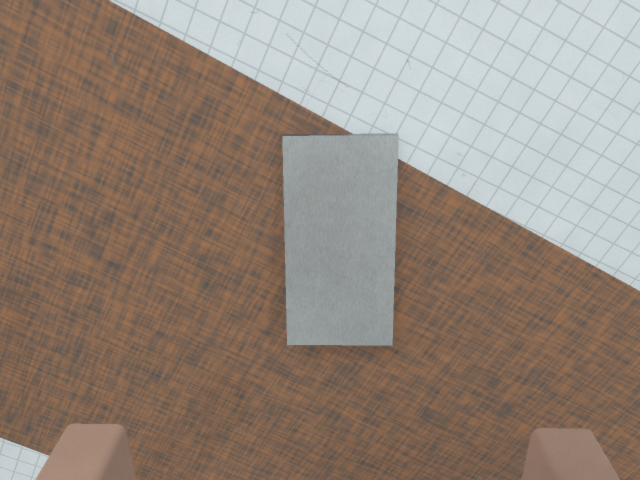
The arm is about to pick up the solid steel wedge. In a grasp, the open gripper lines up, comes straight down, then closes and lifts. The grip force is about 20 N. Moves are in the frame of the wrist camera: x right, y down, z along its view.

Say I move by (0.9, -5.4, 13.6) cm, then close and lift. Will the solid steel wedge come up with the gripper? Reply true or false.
true

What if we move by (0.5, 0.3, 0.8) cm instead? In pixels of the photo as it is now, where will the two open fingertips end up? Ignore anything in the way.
(172, 467) and (530, 471)
